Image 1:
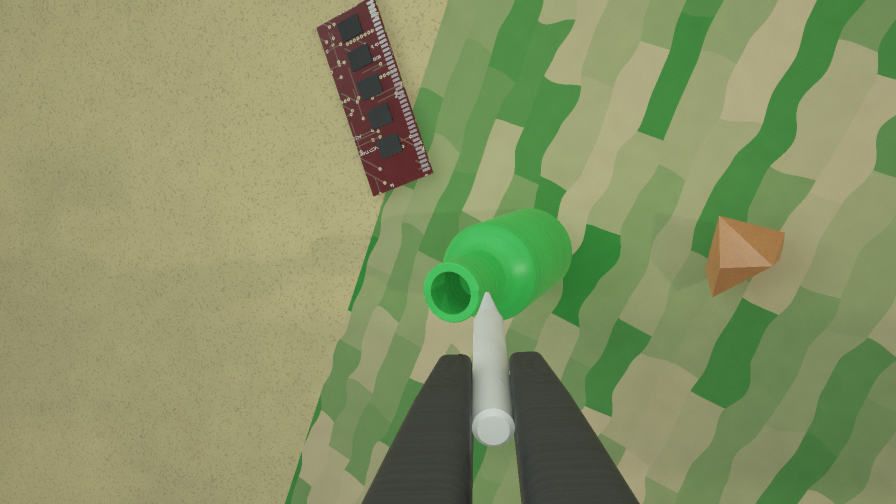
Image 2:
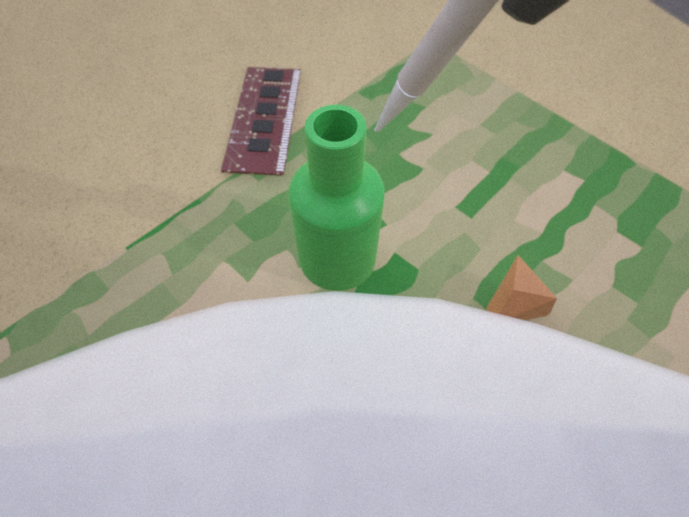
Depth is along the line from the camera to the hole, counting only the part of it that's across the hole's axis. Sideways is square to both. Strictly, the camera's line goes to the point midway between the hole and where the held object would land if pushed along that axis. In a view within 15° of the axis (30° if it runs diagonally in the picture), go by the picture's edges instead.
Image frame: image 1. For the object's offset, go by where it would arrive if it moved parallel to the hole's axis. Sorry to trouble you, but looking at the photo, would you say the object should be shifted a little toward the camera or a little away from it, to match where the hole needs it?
away
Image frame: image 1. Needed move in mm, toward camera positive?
-11.8 mm
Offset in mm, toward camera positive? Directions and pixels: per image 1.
11.8 mm
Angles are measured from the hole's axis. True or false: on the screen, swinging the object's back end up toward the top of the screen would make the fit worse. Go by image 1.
False
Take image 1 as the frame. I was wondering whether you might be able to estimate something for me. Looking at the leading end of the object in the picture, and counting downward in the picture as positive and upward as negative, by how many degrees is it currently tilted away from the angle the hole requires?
-16°
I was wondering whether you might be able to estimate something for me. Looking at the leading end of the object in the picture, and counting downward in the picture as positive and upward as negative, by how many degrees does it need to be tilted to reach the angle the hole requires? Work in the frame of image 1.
+16°
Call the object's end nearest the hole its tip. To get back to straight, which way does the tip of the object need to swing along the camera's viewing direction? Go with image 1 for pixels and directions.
Toward the camera
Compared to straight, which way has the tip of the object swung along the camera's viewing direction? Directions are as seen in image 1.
Away from the camera
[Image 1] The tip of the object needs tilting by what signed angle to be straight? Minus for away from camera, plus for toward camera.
+16°
